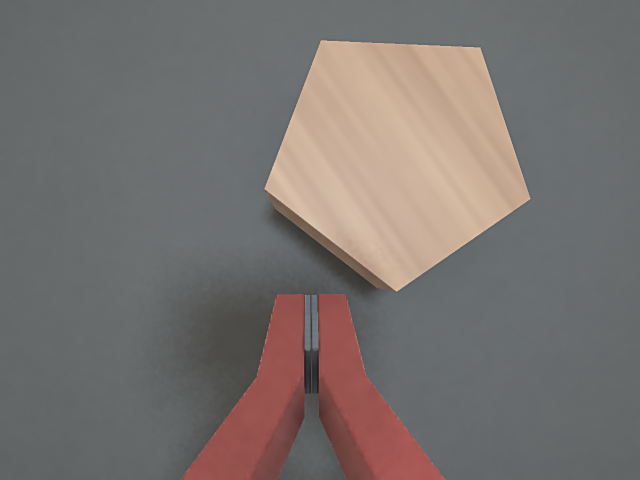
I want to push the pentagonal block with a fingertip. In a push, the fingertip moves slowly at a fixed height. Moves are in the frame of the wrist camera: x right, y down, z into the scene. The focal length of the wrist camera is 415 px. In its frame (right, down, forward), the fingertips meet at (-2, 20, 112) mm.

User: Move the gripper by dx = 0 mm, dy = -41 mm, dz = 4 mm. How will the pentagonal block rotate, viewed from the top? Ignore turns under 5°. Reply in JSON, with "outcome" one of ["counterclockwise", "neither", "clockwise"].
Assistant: {"outcome": "clockwise"}

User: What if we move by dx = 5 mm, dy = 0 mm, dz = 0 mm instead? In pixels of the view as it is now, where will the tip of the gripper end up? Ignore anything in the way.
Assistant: (331, 315)

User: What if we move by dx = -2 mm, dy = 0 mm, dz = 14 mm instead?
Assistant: (306, 306)

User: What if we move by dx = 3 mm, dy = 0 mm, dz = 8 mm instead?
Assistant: (322, 310)

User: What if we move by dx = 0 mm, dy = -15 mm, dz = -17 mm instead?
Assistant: (309, 262)
